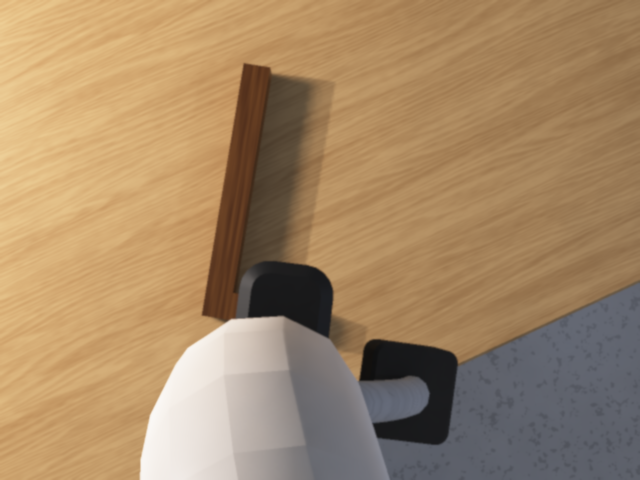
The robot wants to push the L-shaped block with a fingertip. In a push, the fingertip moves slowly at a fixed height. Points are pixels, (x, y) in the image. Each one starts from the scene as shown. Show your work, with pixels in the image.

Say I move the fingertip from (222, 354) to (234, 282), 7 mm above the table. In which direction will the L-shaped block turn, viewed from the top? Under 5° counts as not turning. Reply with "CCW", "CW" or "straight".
Center of mass: (243, 217)
Looking along the push, its line passes 1 mm right of the center of mass.
That leaves almost no lever to turn it.
Answer: straight

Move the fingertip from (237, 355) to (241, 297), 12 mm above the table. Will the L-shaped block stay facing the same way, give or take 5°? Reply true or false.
Center of mass: (243, 217)
Looking along the push, its line passes 3 mm right of the center of mass.
That leaves almost no lever to turn it.
Answer: true
